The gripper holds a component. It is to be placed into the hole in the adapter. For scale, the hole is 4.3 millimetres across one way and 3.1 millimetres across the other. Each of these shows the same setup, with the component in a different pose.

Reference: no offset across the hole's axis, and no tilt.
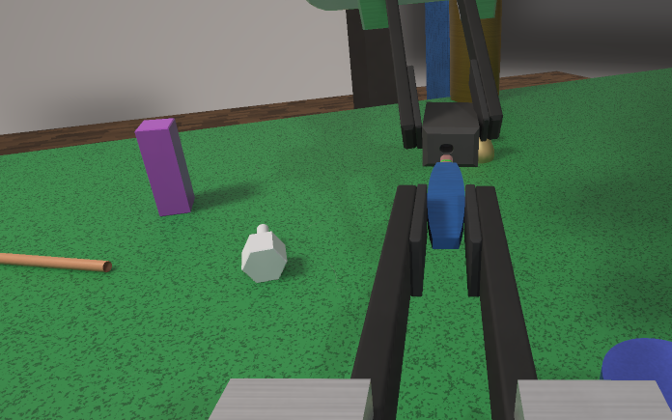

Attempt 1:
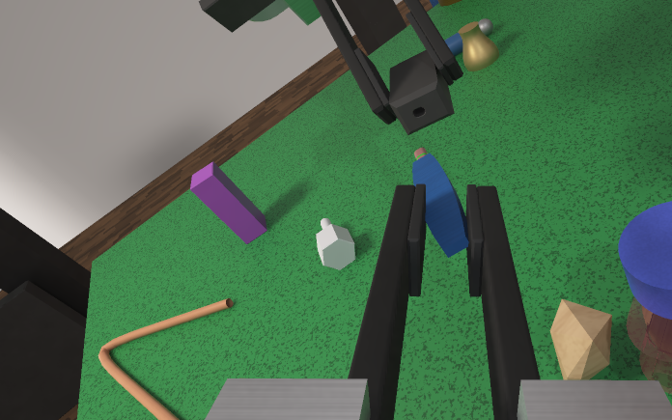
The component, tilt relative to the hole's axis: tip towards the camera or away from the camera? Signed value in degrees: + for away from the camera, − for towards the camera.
6.7
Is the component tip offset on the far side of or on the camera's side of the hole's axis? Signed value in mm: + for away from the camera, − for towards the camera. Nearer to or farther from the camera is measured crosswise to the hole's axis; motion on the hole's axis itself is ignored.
0.9
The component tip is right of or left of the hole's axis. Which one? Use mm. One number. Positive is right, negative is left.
-0.9
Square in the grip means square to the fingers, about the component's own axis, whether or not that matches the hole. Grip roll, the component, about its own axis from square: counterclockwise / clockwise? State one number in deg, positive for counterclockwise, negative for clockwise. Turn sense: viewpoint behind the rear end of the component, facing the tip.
28.6
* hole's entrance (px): (419, 112)

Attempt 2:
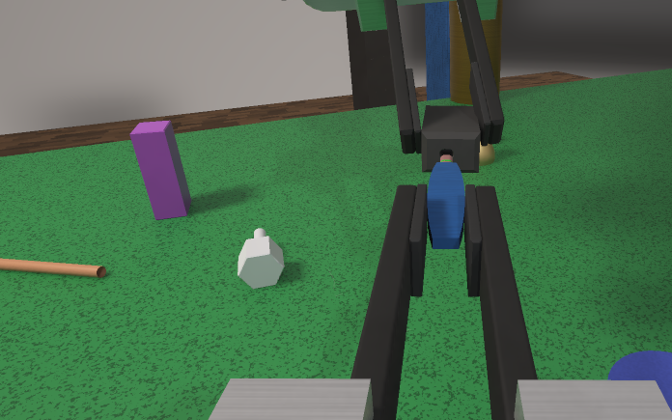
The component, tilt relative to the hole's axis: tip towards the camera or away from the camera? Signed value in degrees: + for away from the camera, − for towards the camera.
0.0
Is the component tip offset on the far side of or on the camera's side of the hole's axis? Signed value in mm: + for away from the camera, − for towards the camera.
-0.1
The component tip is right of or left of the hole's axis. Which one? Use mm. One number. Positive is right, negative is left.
0.0
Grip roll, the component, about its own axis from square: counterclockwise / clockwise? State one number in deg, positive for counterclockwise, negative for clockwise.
0.0
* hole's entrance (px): (446, 154)

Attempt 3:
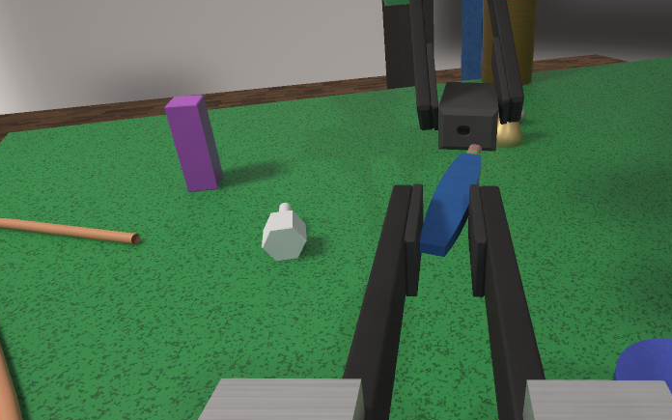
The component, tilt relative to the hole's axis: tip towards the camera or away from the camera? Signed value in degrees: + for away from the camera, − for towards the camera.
-4.9
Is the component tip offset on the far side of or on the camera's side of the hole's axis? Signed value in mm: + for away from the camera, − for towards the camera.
2.8
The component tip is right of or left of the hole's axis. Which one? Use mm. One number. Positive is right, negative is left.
4.3
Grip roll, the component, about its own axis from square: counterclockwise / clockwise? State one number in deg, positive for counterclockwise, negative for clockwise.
-2.6
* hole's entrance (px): (463, 131)
